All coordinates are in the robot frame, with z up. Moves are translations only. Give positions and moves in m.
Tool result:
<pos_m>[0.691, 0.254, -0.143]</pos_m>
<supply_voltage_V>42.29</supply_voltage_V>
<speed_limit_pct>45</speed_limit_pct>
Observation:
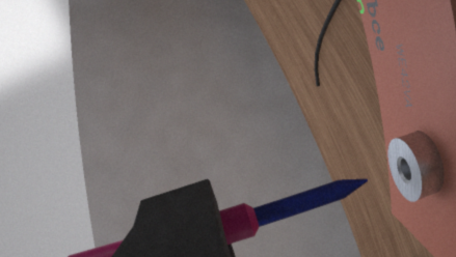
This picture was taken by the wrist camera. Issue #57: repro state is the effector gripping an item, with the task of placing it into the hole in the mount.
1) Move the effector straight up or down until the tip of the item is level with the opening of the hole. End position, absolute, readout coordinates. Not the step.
[0.691, 0.254, -0.153]
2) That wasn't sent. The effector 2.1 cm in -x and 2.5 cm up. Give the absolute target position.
[0.670, 0.254, -0.118]
